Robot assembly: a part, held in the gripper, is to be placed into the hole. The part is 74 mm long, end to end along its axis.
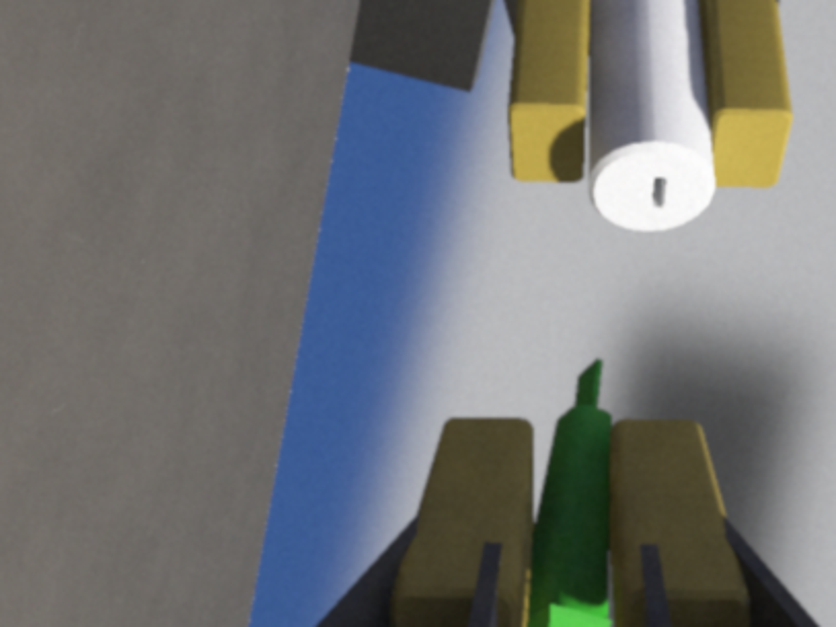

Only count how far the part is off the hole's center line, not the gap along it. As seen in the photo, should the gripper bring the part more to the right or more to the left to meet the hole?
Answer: It should bring it more to the right.

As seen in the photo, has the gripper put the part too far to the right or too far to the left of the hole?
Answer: It has put it too far to the left.

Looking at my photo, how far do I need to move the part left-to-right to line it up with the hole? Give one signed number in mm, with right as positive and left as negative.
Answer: +8 mm

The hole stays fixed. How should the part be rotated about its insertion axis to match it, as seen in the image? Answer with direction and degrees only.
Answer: counterclockwise 26 degrees

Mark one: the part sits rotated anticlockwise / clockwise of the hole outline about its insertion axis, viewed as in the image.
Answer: clockwise

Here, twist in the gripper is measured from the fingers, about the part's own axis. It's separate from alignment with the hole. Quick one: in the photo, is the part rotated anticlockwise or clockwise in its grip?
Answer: It's rotated clockwise in its grip.

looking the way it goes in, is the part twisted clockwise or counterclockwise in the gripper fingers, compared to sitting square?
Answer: clockwise

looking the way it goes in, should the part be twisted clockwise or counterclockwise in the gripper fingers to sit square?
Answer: counterclockwise

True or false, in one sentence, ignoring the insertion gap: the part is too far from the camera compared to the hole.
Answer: True, it is too far from the camera.

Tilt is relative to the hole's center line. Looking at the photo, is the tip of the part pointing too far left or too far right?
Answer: It's pointing too far right.
